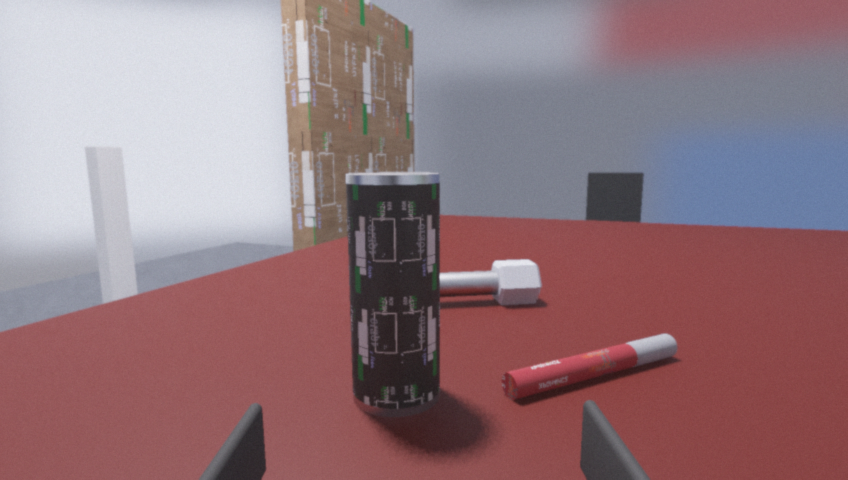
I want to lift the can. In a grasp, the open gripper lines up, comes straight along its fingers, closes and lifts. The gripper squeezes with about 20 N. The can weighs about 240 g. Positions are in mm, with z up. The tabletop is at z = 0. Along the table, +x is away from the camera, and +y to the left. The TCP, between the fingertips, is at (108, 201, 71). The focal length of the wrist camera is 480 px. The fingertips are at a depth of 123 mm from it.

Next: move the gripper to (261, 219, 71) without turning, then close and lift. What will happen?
It's held firmly, and lifts cleanly.

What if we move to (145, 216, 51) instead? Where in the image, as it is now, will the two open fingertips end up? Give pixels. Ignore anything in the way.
(263, 430) and (500, 428)

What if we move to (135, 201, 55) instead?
(296, 435) and (550, 433)

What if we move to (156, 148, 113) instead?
(459, 244) and (695, 242)

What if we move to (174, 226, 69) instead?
(258, 346) and (463, 344)

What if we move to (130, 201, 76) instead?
(288, 381) and (557, 378)

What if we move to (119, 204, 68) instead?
(268, 424) and (556, 422)

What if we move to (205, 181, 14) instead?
(383, 431) and (553, 430)
